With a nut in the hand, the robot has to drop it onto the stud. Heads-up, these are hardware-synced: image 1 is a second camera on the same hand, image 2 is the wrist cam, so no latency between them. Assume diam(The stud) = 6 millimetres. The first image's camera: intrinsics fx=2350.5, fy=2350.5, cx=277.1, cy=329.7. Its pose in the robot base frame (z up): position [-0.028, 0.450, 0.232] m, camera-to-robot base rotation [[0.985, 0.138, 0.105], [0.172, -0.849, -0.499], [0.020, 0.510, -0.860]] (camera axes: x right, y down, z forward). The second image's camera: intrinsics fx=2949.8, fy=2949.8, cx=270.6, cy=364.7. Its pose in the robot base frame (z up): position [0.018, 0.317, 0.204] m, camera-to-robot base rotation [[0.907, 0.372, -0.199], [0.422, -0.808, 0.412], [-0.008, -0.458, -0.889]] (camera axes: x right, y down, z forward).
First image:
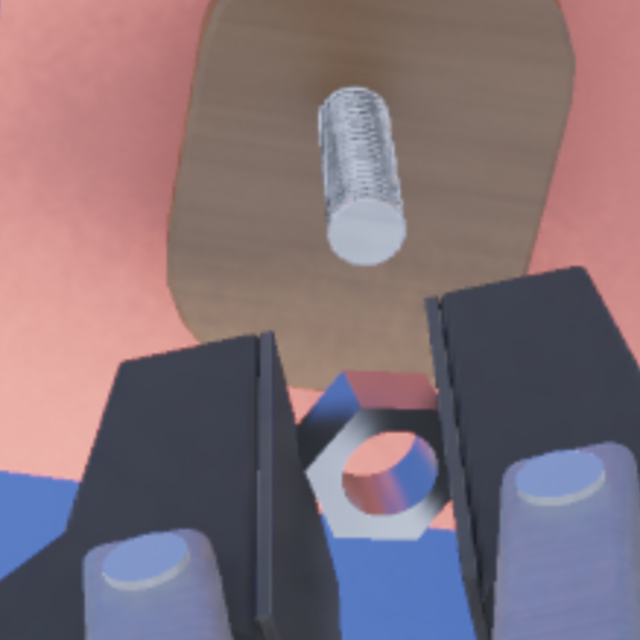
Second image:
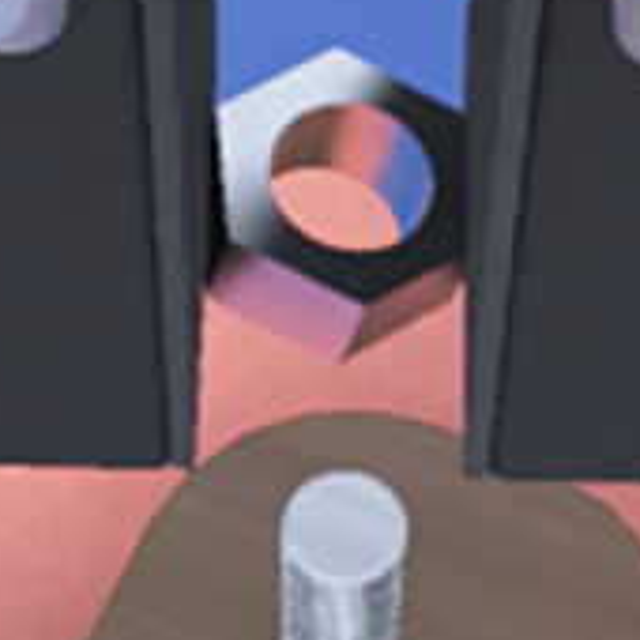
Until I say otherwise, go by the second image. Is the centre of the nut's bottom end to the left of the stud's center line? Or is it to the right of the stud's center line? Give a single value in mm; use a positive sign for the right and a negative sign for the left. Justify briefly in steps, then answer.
Leading end at (322, 239), stud at (345, 525)
Gap along the axis ≈ 27.0 mm
Pushed straight on, it lands at (317, 525)
Its miss has a component of 27.2 px to the left
Scale that way ≈ 21.32 px/mm
Offset = 27.2 / 21.32 = 1.3 mm
Answer: -1.3
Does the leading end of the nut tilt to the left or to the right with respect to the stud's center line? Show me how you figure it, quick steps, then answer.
Leading end at (322, 239)
10 mm back along its center line: (380, 108)
If it were straight, that would be at (324, 101)
The difference has a component of 55.8 px to the right
At about 27.97 px/mm, that's 55.8 / 27.97 = 2.0 mm
Its tail end leans asin(2.0 / 10) = 12° that way, so its leading end points to the left
Answer: Left
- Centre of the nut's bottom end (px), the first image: (369, 433)
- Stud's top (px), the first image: (366, 233)
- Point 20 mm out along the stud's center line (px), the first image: (382, 373)
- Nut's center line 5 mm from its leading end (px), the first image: (389, 473)
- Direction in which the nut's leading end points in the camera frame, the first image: [-0.22, -0.47, 0.86]
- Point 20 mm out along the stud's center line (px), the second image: (352, 325)
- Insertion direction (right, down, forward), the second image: [0.01, 0.46, 0.89]
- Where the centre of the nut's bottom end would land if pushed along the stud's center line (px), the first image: (350, 236)
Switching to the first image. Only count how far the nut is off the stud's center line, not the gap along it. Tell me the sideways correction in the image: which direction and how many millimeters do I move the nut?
Right, 1.3 mm
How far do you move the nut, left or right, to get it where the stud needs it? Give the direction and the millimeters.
1.3 mm right
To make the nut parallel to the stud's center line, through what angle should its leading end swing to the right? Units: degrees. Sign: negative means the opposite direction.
11
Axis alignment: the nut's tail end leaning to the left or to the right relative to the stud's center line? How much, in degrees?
11 degrees right
